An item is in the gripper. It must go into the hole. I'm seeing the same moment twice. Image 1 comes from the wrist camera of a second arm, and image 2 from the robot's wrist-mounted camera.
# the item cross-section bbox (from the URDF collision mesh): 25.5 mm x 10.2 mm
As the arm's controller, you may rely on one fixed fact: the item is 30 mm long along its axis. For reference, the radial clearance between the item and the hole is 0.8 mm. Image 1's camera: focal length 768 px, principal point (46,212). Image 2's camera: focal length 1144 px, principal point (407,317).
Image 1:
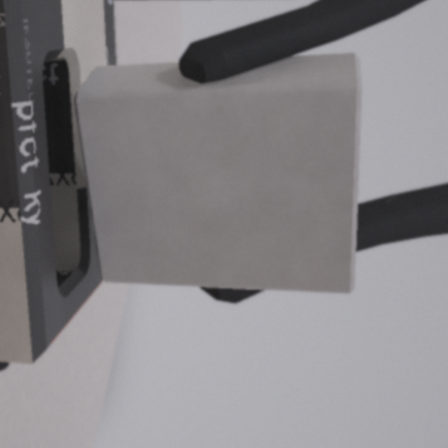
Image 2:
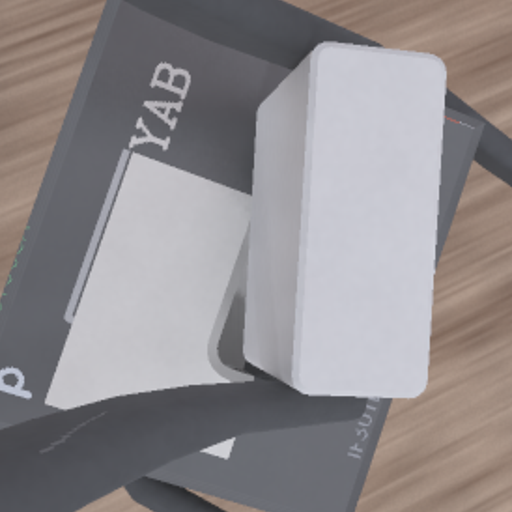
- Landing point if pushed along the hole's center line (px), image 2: (296,236)

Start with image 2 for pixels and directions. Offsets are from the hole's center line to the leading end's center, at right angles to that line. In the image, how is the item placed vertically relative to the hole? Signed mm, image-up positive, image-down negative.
+1.7 mm

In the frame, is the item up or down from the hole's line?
It's up from the line in the frame.
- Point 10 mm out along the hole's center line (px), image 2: (332,251)
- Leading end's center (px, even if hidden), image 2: (301,235)
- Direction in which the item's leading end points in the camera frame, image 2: [-0.26, -0.04, 0.96]

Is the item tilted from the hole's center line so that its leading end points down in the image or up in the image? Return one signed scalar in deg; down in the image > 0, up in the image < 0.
0

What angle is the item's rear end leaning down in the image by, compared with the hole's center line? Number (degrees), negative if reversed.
0
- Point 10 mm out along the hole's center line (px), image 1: (149,171)
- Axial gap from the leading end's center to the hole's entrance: 3.0 mm
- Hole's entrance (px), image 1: (68,172)
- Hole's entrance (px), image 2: (312,253)
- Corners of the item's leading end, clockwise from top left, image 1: (94,68), (117,242), (100,281), (73,97)
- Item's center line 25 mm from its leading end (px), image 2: (357,225)

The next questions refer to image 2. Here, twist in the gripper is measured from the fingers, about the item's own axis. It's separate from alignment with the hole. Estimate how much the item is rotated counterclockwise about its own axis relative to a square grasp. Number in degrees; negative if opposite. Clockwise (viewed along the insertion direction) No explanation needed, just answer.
0

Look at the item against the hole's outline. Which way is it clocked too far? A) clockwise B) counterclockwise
B

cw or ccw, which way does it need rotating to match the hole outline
cw
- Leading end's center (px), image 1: (97,177)
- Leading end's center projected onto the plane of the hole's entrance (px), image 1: (74,177)
